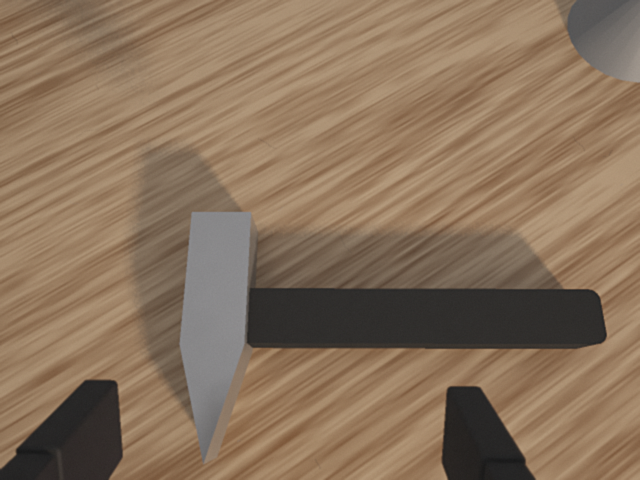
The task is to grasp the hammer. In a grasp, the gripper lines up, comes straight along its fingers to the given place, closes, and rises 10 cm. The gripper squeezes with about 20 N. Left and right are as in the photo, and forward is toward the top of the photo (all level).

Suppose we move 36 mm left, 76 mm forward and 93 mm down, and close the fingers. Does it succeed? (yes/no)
yes
